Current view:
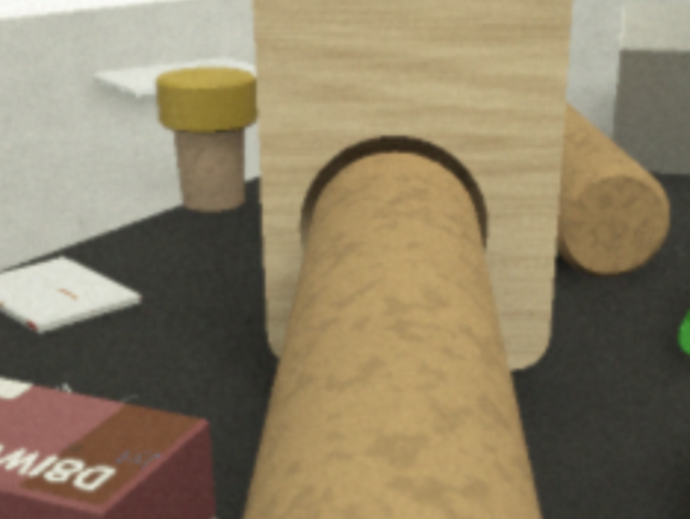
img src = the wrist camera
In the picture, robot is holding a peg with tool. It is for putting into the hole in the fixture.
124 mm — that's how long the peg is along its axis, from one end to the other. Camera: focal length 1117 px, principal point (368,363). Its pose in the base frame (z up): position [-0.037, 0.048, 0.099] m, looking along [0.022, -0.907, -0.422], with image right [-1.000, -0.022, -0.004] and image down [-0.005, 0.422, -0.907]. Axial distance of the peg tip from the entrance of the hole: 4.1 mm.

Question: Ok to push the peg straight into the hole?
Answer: Yes. It's lined up and straight, so slide it straight in.
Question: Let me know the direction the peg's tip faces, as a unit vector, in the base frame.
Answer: [0.00, -1.00, 0.00]
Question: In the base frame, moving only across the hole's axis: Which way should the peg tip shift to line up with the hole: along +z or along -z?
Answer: -z
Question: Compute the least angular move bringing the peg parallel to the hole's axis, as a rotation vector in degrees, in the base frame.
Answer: [0, 0, 0]
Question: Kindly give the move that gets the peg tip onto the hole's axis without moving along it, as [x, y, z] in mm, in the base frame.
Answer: [0.1, 0.0, -0.9]
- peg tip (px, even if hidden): (394,231)
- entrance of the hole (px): (393,229)
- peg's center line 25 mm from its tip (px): (394,283)
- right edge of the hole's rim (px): (488,229)
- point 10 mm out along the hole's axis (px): (393,247)
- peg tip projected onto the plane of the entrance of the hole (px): (394,224)
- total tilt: 0.1°
